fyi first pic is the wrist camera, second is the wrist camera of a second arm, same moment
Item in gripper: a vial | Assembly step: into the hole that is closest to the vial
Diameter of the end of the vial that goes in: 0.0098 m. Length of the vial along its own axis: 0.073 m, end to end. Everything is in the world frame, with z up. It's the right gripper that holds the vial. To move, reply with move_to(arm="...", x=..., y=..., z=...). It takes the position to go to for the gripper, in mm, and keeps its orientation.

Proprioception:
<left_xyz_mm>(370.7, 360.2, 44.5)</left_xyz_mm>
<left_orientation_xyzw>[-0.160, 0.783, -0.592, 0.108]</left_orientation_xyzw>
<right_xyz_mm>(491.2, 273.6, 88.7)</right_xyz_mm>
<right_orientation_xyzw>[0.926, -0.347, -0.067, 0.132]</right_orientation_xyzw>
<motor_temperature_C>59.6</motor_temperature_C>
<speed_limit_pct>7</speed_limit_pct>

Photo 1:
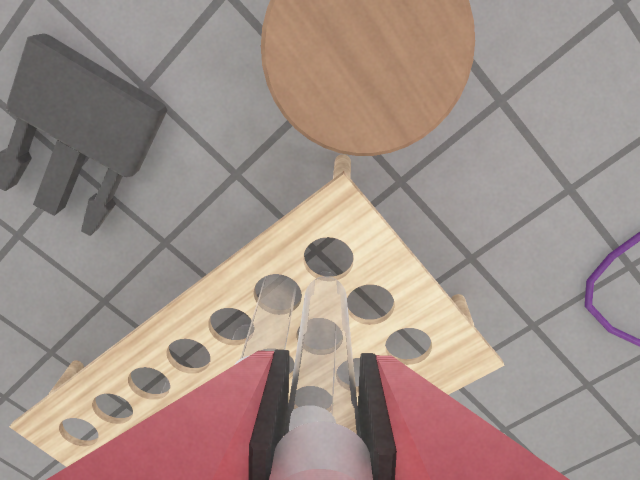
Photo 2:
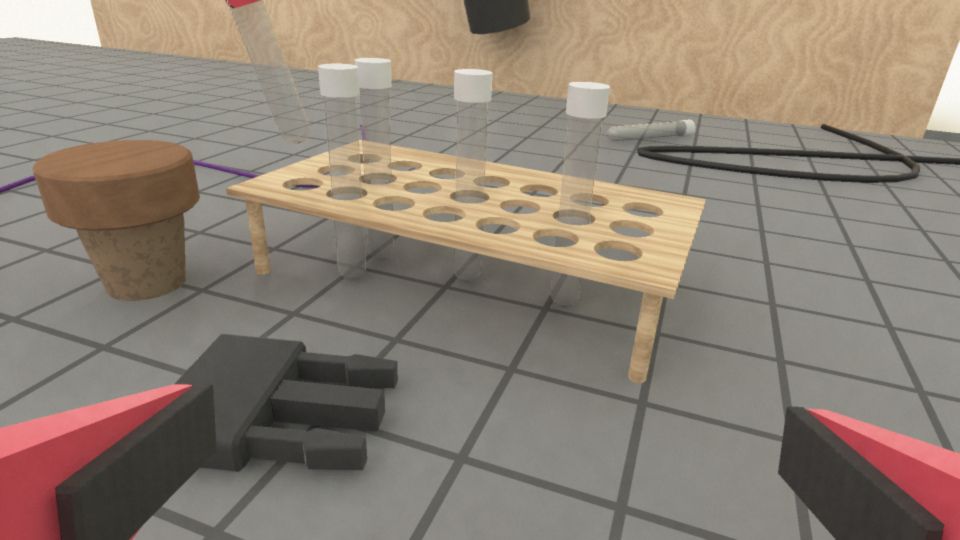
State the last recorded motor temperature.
59.6 C
